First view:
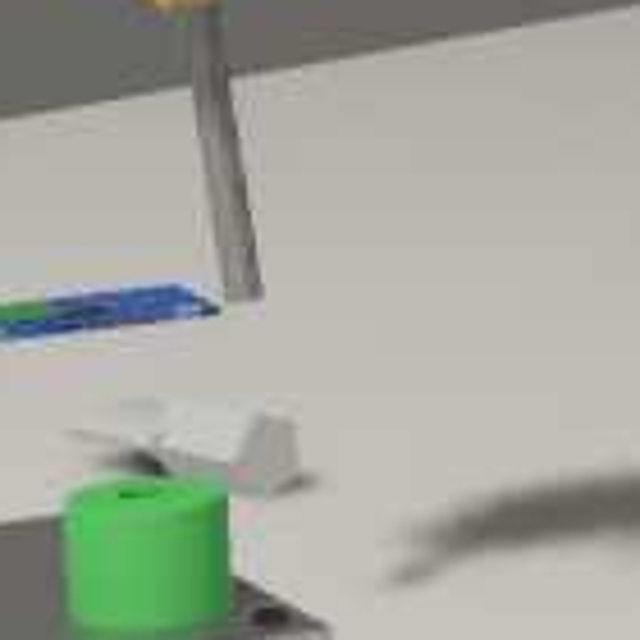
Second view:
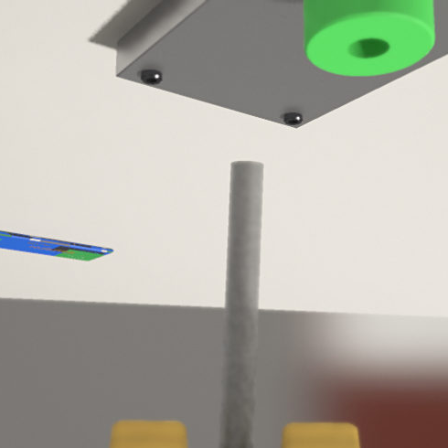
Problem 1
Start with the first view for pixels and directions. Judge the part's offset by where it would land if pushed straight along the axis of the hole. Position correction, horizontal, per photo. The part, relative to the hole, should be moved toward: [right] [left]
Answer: Left
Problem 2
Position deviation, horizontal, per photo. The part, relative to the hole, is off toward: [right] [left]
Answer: Right
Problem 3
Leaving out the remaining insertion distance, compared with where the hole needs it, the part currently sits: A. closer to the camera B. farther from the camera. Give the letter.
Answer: B
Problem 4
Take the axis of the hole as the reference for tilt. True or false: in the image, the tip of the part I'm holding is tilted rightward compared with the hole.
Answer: True
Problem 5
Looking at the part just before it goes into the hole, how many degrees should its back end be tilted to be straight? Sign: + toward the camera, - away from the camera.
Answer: +6°
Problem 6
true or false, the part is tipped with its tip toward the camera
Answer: true
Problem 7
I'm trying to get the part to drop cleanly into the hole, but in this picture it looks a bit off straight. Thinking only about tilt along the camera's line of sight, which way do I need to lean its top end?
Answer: Toward the camera
